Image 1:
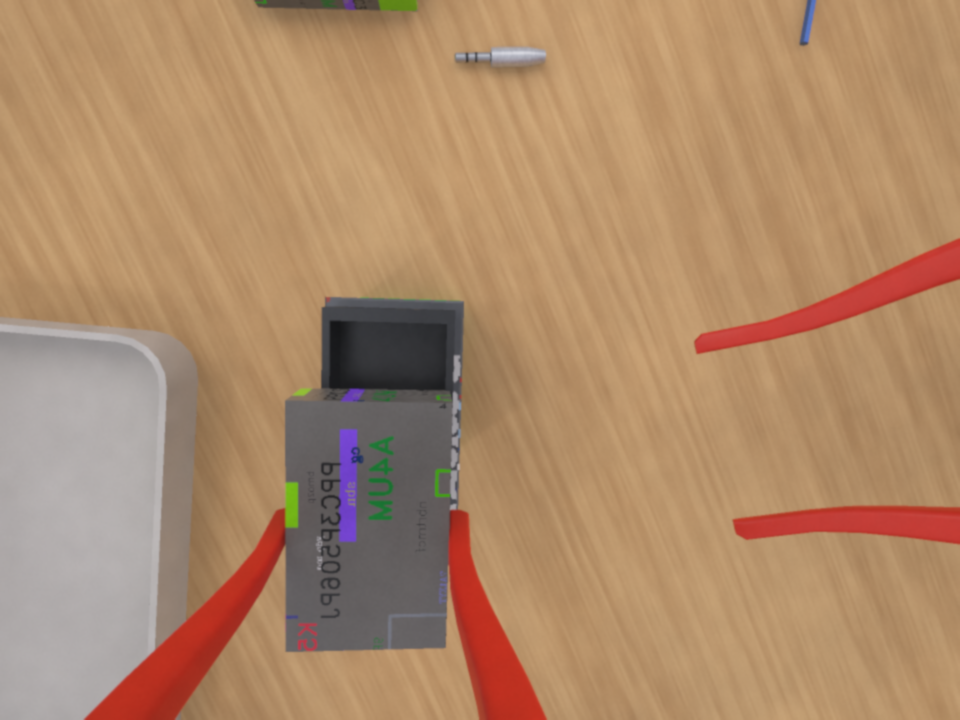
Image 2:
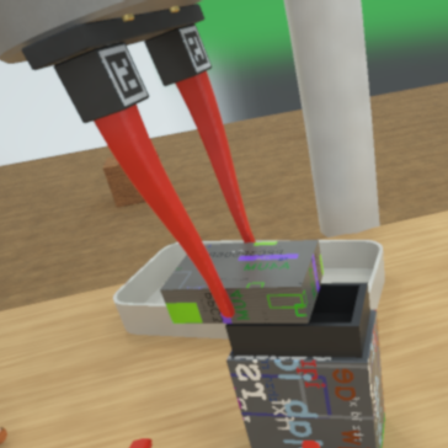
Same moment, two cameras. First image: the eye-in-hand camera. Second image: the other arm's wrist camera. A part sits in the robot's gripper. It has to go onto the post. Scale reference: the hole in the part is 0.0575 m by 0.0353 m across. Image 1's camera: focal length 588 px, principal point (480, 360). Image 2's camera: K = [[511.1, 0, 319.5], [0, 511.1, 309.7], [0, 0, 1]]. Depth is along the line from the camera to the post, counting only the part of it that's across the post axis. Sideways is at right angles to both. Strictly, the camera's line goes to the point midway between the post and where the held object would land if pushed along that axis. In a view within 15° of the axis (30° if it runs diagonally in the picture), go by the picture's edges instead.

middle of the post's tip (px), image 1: (387, 417)
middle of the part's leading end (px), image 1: (374, 502)
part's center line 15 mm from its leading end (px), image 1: (369, 524)
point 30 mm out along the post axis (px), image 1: (372, 445)
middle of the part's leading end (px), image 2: (251, 298)
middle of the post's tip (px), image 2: (299, 303)
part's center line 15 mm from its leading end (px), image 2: (243, 269)
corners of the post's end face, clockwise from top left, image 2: (248, 284), (368, 282), (359, 326), (225, 325)
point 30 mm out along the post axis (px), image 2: (287, 239)
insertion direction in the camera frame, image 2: [0.12, 0.83, 0.54]
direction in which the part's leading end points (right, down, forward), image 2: [0.14, 0.81, 0.57]
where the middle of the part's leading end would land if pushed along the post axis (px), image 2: (251, 300)
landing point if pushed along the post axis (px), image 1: (375, 500)
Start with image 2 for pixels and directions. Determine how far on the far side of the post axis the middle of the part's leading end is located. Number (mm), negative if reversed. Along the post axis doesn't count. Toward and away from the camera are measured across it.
10.4
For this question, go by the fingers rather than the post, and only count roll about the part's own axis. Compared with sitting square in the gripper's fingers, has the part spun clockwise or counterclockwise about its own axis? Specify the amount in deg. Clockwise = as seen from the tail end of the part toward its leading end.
0 deg
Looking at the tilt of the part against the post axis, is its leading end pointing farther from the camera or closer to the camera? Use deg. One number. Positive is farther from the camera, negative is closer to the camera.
2
